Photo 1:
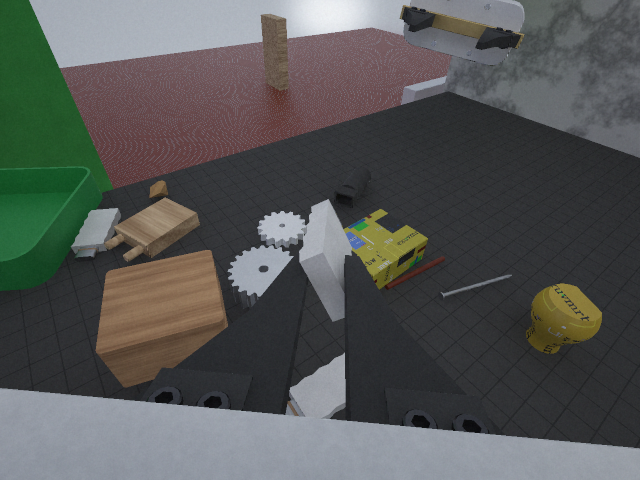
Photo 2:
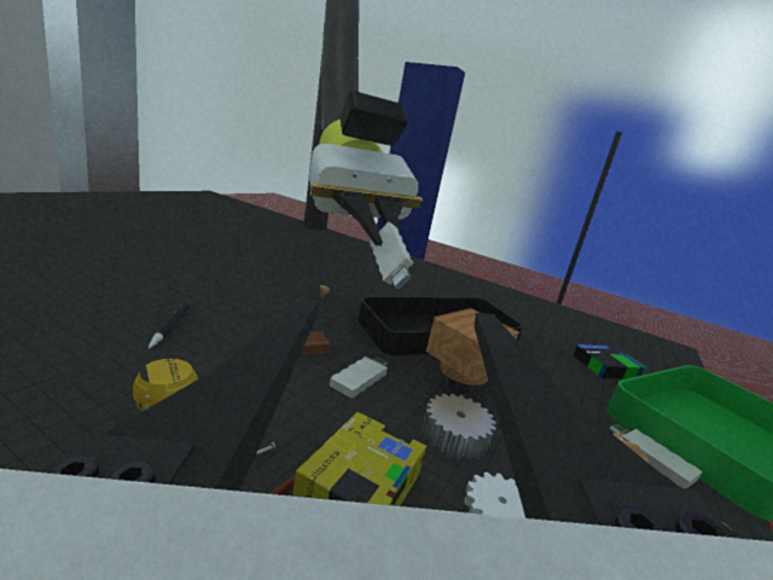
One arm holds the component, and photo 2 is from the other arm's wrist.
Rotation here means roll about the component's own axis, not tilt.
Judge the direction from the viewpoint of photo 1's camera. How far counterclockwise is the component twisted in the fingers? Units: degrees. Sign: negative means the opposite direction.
+29.2
